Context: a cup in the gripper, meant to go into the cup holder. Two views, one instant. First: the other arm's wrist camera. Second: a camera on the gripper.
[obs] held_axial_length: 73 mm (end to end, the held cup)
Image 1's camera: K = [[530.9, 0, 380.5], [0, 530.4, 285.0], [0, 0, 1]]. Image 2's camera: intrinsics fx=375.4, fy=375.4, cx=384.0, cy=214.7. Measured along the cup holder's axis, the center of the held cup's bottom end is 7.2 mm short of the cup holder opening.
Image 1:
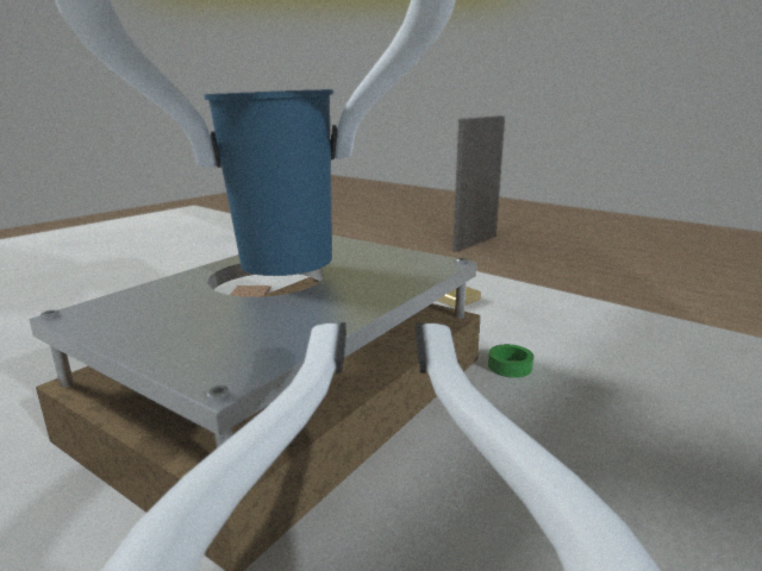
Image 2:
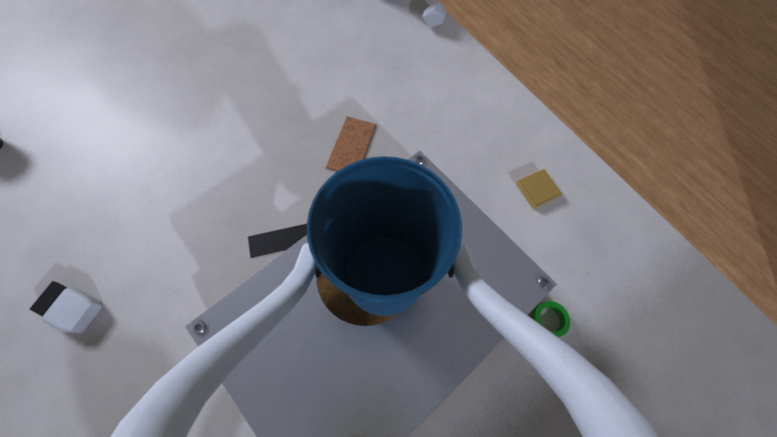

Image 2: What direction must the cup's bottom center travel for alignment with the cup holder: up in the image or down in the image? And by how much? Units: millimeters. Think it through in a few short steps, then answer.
Bottom at (384, 274), cup holder at (366, 274)
Gap along the axis ≈ 7.2 mm
Pushed straight in, it lands at (384, 277)
Its miss has a component of 2.6 px down in the image
Scale that way ≈ 1.85 px/mm
Offset = 2.6 / 1.85 = 1.4 mm
So: 1.4 mm up
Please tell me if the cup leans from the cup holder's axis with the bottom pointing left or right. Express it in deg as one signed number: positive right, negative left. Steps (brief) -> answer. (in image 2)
Bottom at (384, 274)
50 mm back along its center line: (384, 244)
If it were straight, that would be at (388, 244)
The difference has a component of 4.3 px left
At about 2.55 px/mm, that's 4.3 / 2.55 = 1.7 mm
Its top leans asin(1.7 / 50) = 2° that way, so its bottom points right
So: +2
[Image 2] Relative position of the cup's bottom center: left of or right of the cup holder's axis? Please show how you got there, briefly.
Bottom at (384, 274), cup holder at (366, 274)
Gap along the axis ≈ 7.2 mm
Pushed straight in, it lands at (384, 277)
Its miss has a component of 18.0 px right
Scale that way ≈ 1.87 px/mm
Offset = 18.0 / 1.87 = 9.6 mm
So: Right
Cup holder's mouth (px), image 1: (267, 276)
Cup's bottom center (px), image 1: (287, 260)
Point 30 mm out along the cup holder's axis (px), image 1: (261, 212)
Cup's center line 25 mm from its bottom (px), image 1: (281, 207)
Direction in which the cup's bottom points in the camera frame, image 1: [0.04, 0.93, 0.36]
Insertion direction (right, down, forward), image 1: [0.00, 0.94, 0.35]
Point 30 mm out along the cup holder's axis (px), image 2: (365, 259)
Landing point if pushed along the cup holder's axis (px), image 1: (288, 275)
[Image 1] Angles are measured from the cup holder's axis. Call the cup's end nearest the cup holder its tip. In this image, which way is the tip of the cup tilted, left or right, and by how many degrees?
Right, 2 degrees
